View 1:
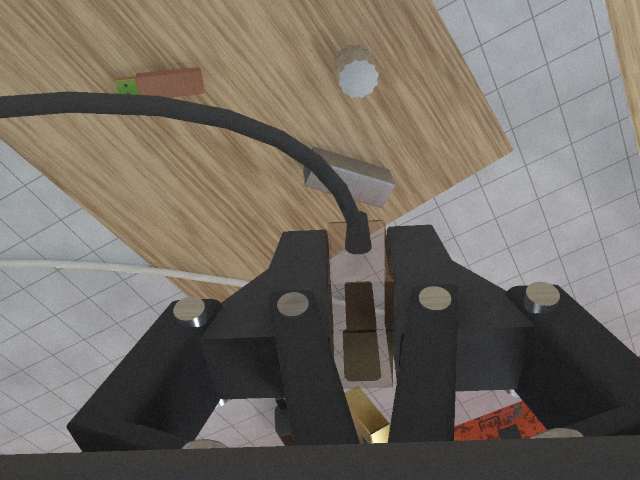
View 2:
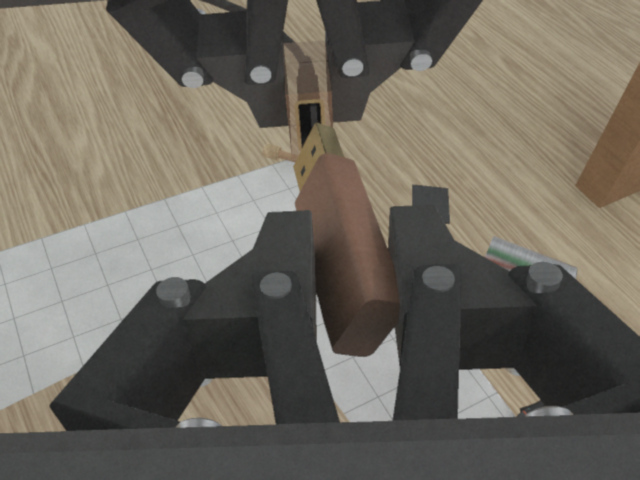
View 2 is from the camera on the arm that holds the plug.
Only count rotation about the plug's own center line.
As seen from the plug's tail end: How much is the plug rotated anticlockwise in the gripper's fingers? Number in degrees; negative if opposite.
-28

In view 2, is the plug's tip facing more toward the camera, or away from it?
Away
